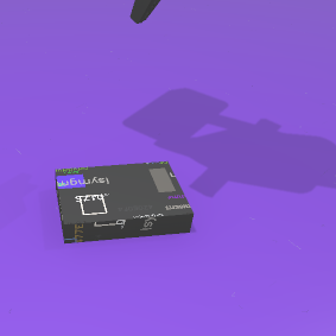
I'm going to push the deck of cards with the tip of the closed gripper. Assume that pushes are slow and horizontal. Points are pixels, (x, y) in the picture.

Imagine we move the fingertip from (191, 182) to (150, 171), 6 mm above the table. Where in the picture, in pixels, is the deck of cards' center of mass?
(119, 199)

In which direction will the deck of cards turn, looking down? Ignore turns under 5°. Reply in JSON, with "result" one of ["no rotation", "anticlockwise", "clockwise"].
{"result": "anticlockwise"}
